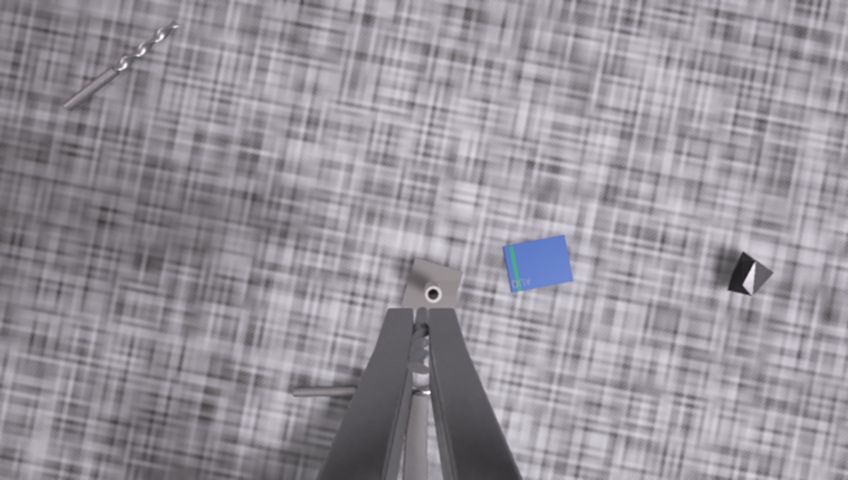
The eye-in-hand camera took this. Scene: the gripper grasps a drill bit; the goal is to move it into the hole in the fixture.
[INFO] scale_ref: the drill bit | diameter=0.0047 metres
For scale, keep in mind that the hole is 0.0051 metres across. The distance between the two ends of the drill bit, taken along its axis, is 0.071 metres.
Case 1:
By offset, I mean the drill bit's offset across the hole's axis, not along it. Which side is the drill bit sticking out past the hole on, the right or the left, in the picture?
left
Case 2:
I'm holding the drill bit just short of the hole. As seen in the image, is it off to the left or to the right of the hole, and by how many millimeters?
To the left, 4.7 mm
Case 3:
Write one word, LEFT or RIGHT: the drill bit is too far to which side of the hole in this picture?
LEFT
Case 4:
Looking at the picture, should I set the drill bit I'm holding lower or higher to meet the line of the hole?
higher
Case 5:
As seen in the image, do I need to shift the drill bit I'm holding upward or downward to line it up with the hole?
upward
